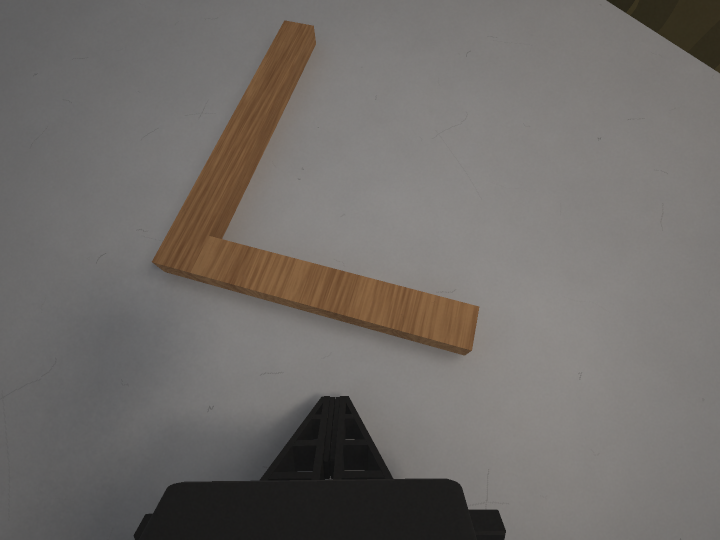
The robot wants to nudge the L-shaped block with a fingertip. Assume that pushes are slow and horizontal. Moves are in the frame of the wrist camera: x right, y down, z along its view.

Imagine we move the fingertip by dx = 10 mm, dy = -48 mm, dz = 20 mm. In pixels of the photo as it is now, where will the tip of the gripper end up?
(362, 275)

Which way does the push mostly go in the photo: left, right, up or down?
up

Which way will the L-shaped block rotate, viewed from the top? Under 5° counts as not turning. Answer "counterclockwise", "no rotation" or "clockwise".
counterclockwise
